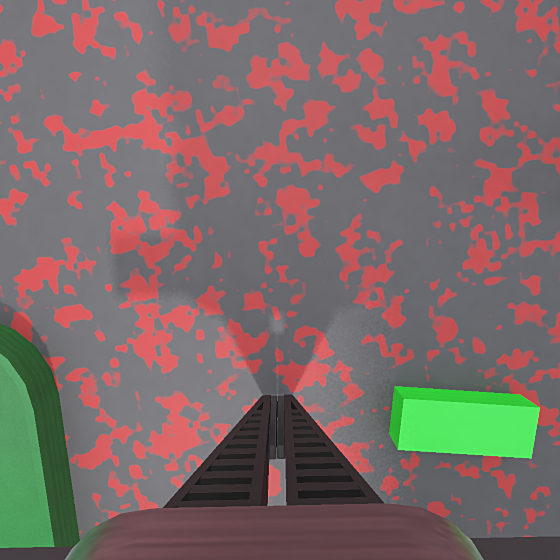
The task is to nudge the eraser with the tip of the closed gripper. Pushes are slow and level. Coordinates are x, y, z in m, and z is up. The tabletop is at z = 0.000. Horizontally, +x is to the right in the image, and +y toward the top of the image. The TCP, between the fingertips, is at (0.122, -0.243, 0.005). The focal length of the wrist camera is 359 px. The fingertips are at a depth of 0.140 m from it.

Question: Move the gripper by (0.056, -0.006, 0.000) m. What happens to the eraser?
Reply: It slides along with almost no turn.

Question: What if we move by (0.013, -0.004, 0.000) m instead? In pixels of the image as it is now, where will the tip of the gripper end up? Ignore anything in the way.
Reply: (311, 412)
